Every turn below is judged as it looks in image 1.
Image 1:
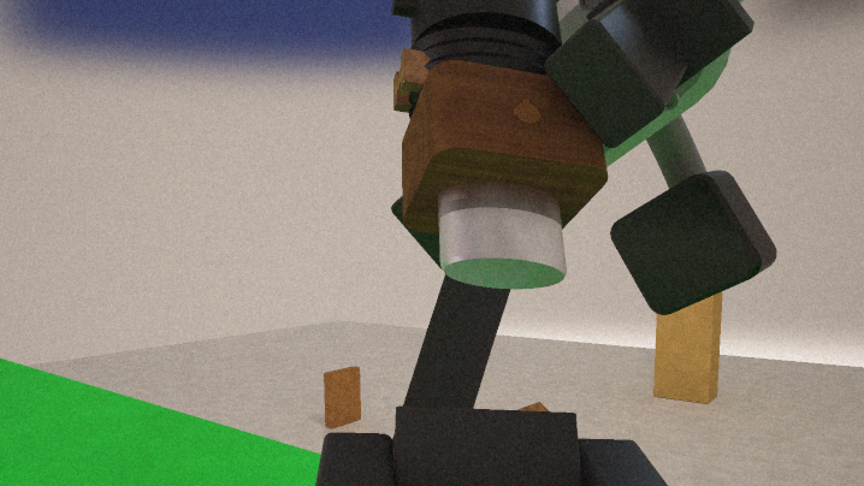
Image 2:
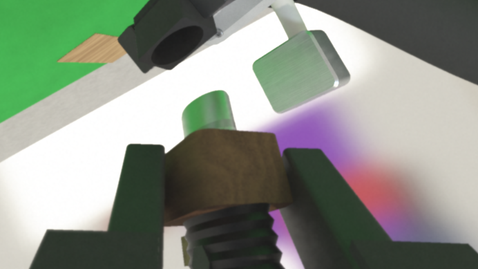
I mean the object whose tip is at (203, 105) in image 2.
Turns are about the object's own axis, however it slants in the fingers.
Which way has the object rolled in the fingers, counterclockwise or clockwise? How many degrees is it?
24° counterclockwise

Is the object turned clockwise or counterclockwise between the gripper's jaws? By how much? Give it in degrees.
24° counterclockwise
